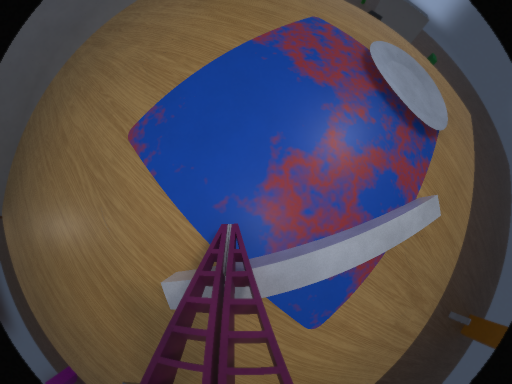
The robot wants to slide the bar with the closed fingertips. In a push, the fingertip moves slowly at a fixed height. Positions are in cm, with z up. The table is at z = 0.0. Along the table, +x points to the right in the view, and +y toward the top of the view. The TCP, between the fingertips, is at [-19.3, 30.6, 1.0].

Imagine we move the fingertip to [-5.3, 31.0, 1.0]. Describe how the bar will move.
It slides along with almost no turn.
